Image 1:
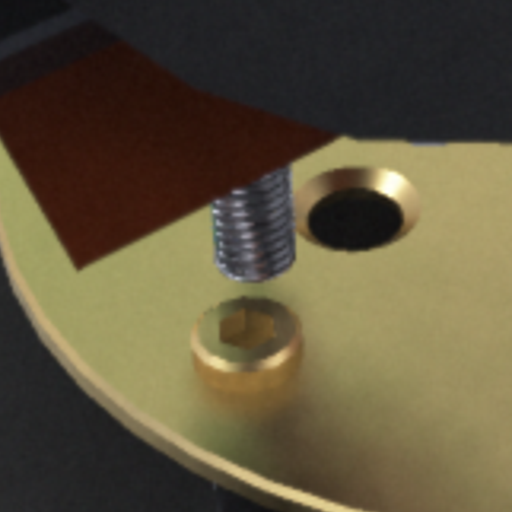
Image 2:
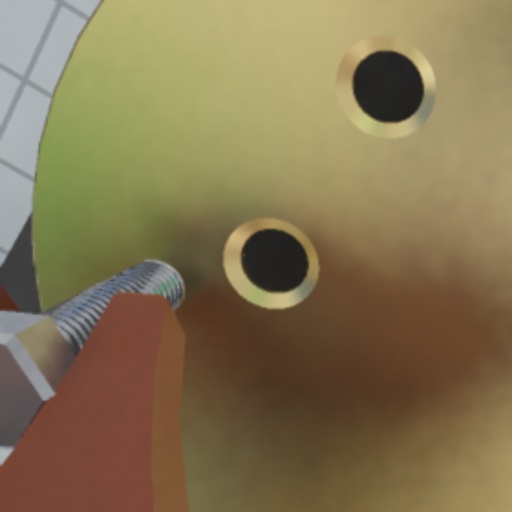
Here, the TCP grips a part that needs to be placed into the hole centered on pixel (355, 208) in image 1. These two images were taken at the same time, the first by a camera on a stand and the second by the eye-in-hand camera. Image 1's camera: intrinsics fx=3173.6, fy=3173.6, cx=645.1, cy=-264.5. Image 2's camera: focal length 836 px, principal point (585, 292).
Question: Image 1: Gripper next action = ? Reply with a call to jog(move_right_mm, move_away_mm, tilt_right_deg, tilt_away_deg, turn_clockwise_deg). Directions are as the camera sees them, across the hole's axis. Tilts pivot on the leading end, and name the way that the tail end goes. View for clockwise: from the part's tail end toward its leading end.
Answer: jog(6.2, 6.9, 1, 0, 0)
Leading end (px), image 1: (256, 258)
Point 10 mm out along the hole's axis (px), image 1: (351, 80)
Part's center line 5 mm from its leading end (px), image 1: (251, 193)
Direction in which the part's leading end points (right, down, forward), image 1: [-0.01, 0.86, 0.52]
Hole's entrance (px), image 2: (271, 264)
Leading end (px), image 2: (157, 286)
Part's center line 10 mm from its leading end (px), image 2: (93, 324)
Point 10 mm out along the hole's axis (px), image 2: (227, 298)
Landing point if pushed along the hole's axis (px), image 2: (169, 278)
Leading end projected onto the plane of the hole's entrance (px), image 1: (257, 287)

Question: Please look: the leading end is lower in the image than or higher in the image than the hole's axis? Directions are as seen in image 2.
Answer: Lower
